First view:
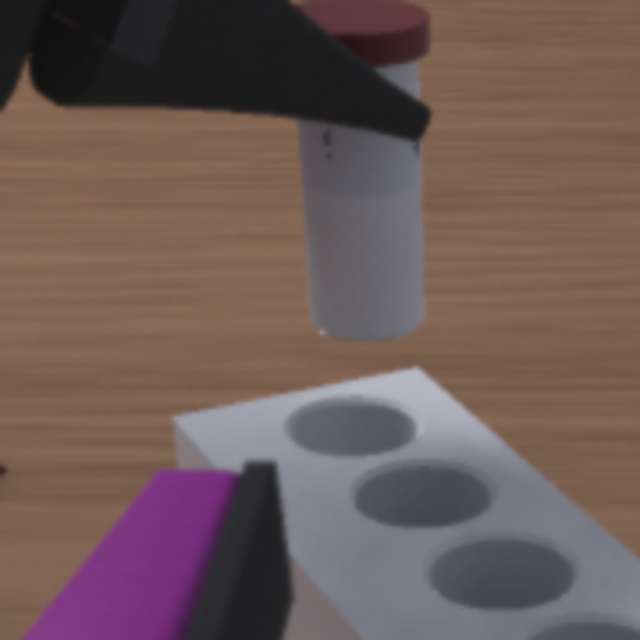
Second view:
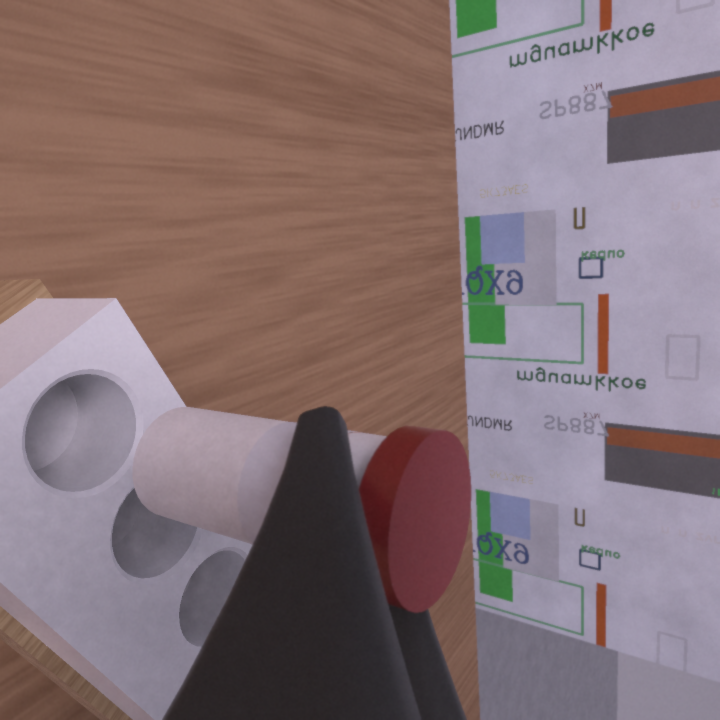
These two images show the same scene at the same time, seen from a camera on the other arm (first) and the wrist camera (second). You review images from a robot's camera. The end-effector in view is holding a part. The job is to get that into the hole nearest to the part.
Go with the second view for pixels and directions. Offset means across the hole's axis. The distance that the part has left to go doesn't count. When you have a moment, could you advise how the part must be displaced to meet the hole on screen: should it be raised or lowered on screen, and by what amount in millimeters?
Raised, 1.4 mm
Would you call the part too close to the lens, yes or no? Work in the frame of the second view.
No
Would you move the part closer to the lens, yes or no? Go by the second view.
Yes
